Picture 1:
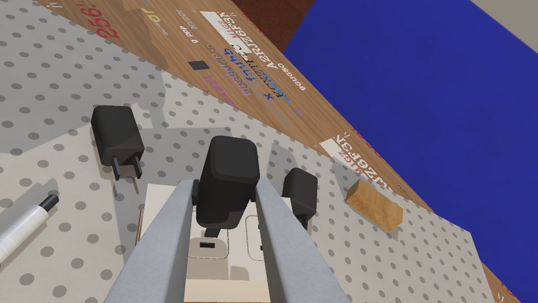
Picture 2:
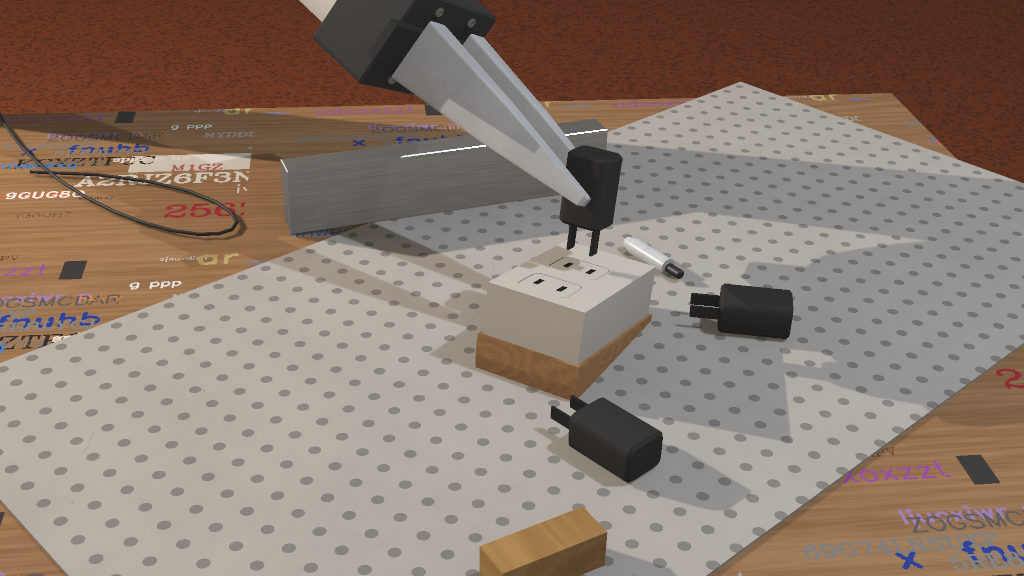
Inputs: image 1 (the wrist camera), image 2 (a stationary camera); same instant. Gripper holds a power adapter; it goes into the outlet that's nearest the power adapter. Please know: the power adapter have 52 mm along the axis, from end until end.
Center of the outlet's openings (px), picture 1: (207, 233)
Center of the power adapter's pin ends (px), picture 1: (210, 225)
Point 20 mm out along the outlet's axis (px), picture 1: (215, 212)
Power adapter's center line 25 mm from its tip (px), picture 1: (221, 195)
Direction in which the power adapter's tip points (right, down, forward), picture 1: [-0.30, 0.67, 0.68]
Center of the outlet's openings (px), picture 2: (579, 268)
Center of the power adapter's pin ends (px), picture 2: (581, 251)
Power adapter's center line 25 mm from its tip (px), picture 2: (588, 204)
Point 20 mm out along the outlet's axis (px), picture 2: (584, 230)
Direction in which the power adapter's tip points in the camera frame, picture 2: [-0.11, 0.92, 0.36]
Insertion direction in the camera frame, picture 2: [-0.11, 0.92, 0.37]
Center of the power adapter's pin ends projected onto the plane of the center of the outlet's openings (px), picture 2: (579, 268)
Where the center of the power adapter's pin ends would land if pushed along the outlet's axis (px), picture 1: (207, 234)
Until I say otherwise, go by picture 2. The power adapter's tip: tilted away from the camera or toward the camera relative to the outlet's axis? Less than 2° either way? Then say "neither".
neither
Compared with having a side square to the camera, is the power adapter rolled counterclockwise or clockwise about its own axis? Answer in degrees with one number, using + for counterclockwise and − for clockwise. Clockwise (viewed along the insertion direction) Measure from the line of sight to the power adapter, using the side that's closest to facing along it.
-23.9
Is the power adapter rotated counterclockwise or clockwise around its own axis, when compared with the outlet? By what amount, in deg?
0.0°
